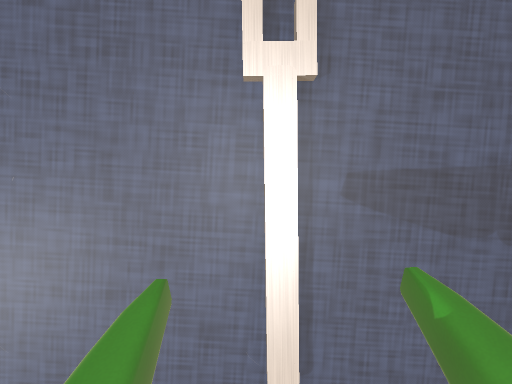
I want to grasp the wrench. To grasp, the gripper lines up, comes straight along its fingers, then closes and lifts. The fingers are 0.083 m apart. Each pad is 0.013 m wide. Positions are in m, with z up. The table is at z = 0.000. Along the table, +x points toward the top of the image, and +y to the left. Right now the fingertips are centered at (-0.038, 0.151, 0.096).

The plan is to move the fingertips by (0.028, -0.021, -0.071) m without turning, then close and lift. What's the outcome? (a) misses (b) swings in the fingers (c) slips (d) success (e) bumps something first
a

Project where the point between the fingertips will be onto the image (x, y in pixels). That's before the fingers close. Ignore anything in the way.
(309, 193)

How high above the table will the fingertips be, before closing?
0.025 m
